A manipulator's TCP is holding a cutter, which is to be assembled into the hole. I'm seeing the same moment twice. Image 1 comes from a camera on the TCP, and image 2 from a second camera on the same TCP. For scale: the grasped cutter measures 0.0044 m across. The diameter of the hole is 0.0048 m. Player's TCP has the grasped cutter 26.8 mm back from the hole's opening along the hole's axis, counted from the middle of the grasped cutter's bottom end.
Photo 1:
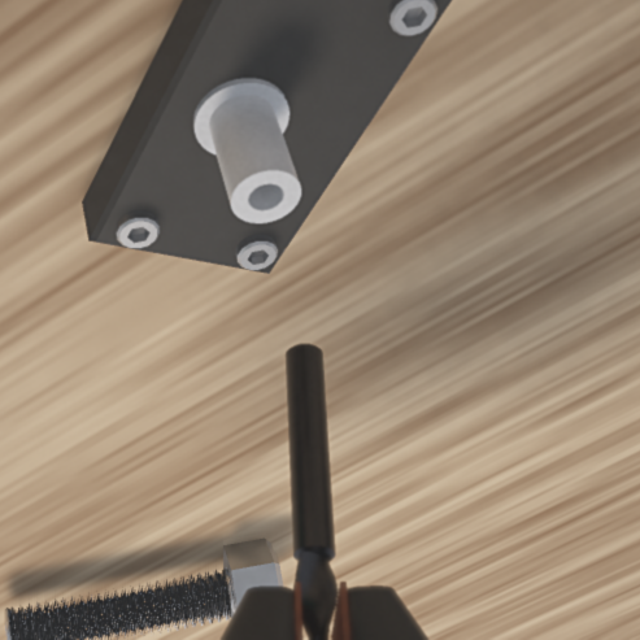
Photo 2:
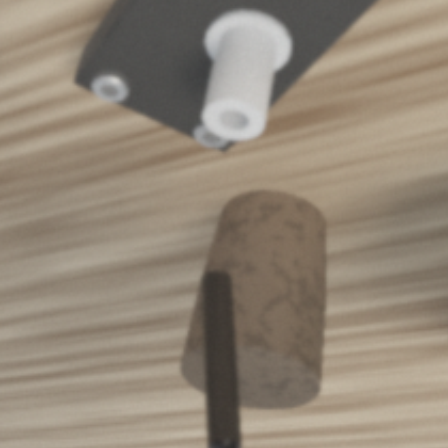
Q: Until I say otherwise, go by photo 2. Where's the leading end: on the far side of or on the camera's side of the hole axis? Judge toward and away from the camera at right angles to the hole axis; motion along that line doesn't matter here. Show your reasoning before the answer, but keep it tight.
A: Photo 2: leading end at (216, 276), hole at (233, 120)
Photo 1: leading end at (303, 351), hole at (266, 197)
Let g be the gap along the axis, d the offset away from photo 2's camera, and s the offset to the right in photo 2
s ≈ 1.6 mm
In photo 2 it looks 21.5 mm out along the axis: 0.78 g + 0.63 d = 21.5
In photo 1 it looks 18.2 mm out along the axis: 0.72 g - 0.67 d - 0.2 s = 18.2
Solving: g = 26.7 mm, d = 1.1 mm
So: Far side
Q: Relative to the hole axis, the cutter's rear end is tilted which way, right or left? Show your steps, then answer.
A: Leading end at (216, 276)
20 mm back along its center line: (222, 408)
If it were straight, that would be at (191, 410)
The difference has a component of 30.0 px right
At about 7.95 px/mm, that's 30.0 / 7.95 = 3.8 mm
Its rear end leans asin(3.8 / 20) = 11° that way, so its leading end points left
So: Right
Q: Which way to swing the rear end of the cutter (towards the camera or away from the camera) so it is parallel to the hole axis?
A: Away
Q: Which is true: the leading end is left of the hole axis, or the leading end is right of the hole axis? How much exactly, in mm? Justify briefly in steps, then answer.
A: Leading end at (216, 276), hole at (233, 120)
Gap along the axis ≈ 26.8 mm
Pushed straight in, it lands at (243, 126)
Its miss has a component of 10.4 px right
Scale that way ≈ 6.63 px/mm
Offset = 10.4 / 6.63 = 1.6 mm
So: Right, 1.6 mm
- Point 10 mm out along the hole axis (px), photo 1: (283, 252)
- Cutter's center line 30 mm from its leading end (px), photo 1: (316, 598)
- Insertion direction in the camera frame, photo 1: [-0.19, -0.74, 0.65]
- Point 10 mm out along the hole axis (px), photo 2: (223, 172)
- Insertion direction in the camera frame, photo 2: [0.19, -0.82, 0.55]
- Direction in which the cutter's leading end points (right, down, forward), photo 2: [0.00, -0.79, 0.61]
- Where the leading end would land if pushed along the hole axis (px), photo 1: (254, 192)
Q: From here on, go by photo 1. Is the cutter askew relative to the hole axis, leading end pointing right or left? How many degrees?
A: Right, 12°
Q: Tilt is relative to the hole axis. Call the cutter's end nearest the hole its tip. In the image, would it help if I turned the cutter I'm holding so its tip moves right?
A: No
